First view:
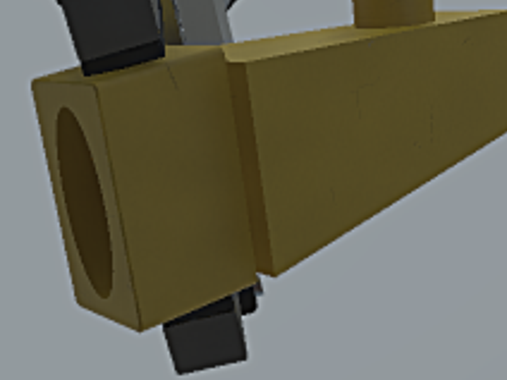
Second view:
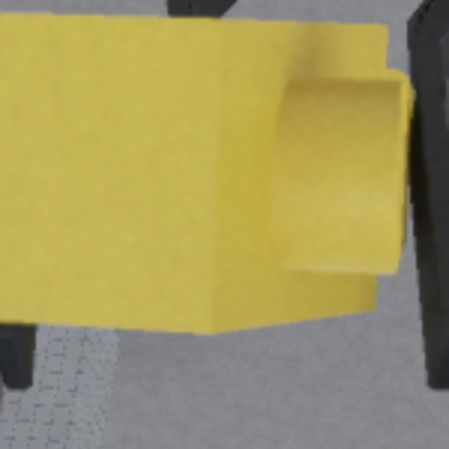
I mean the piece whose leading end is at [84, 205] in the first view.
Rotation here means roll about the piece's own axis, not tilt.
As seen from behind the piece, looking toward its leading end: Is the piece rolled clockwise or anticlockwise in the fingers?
Clockwise

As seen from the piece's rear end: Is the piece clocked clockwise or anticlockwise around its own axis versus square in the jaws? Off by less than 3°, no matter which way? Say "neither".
neither
